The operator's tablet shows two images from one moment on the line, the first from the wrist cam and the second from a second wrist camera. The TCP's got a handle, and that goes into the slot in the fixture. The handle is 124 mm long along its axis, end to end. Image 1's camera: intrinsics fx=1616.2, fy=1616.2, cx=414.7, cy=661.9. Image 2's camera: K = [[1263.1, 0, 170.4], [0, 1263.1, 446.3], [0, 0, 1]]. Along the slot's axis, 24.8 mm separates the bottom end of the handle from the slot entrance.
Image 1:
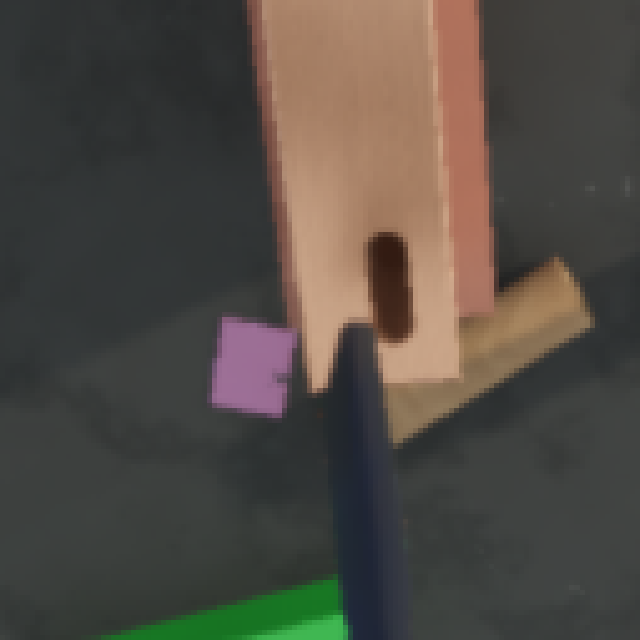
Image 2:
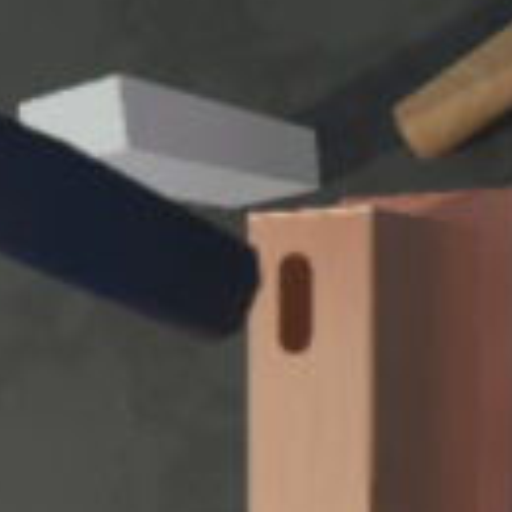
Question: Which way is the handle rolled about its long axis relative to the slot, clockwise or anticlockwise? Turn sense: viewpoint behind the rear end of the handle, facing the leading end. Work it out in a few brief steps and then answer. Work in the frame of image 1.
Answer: Across its leading end, its midline runs from [334, 349] to [356, 353]
Matched to the slot, that would run from [334, 352] to [357, 350]
So it's rolled about 18° clockwise
=> clockwise
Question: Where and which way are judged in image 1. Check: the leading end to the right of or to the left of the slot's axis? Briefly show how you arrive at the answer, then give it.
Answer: Leading end at [345, 351], slot at [389, 289]
Gap along the axis ≈ 24.8 mm
Pushed straight in, it lands at [352, 290]
Its miss has a component of 37.8 px to the left
Scale that way ≈ 7.14 px/mm
Offset = 37.8 / 7.14 = 5.3 mm
=> left
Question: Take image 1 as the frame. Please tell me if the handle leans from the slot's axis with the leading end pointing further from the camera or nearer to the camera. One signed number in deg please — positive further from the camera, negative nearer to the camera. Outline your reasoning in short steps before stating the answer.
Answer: If it were straight, the handle would be seen about 20° from end-on
It's seen about 34° from end-on
Its rear end leans 34 - 20 = 14° further from the camera, so its leading end points nearer to the camera
=> -14
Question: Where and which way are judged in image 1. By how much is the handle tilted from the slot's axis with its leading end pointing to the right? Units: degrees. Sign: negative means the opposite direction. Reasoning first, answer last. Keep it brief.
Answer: Leading end at [345, 351]
50 mm back along its center line: [378, 621]
If it were straight, that would be at [328, 524]
The difference has a component of 57.0 px to the right
At about 9.72 px/mm, that's 57.0 / 9.72 = 5.9 mm
Its rear end leans asin(5.9 / 50) = 7° that way, so its leading end points to the left
=> -7
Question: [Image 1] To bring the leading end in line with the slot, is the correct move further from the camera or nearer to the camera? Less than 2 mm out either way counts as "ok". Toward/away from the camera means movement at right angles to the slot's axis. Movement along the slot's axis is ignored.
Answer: ok
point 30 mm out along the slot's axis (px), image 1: [387, 364]
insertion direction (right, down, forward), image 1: [0.00, -0.51, 0.86]
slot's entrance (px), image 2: [294, 303]
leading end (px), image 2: [246, 302]
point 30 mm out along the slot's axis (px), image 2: [194, 300]
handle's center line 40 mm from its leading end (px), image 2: [56, 209]
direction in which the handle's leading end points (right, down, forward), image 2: [0.60, 0.18, 0.78]
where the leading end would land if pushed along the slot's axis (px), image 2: [325, 304]
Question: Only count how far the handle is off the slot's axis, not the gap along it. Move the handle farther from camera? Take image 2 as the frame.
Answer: Yes
